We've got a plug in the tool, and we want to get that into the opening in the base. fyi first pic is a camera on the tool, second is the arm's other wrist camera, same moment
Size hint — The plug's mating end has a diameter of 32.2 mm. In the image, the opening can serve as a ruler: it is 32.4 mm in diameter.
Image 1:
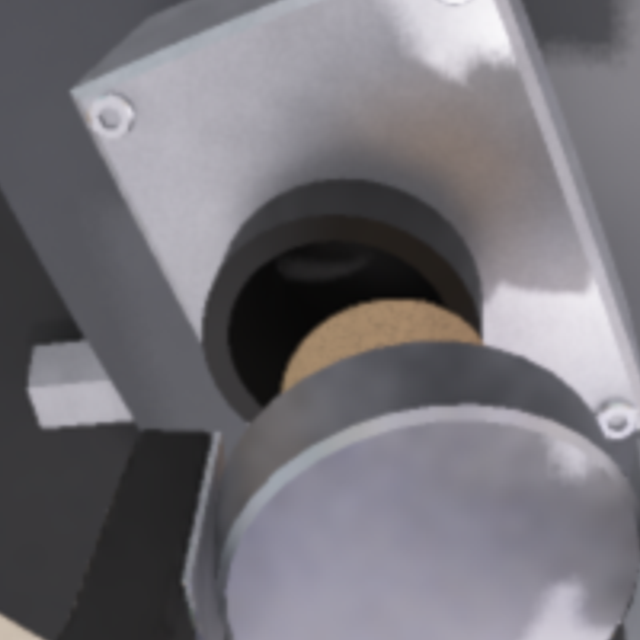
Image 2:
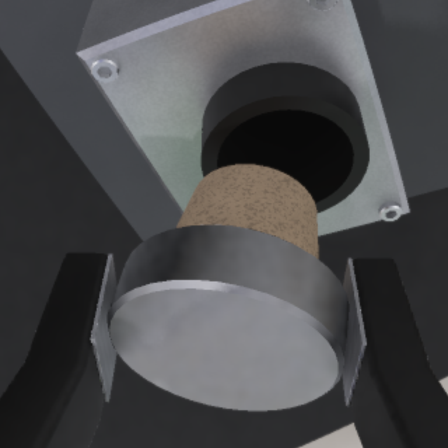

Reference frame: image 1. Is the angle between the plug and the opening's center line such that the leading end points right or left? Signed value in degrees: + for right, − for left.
-11

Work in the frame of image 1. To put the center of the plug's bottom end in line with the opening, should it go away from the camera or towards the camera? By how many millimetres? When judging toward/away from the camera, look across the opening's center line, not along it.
away, 2 mm

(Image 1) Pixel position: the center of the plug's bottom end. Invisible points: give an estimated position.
(389, 395)

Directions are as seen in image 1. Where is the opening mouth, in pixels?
(340, 345)

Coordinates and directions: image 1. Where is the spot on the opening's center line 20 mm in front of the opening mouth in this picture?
(324, 425)

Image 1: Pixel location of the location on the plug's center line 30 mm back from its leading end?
(426, 546)

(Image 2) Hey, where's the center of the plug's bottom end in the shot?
(254, 210)

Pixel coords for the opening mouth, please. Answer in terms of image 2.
(285, 163)

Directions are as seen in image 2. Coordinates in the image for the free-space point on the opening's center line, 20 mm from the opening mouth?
(292, 227)

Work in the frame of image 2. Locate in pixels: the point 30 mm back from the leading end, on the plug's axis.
(229, 324)

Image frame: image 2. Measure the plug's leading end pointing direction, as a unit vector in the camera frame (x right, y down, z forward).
[0.18, -0.73, 0.66]

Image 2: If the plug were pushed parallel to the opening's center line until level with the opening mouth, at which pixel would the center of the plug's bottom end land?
(252, 166)

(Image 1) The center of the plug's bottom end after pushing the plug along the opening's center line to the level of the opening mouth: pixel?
(396, 340)
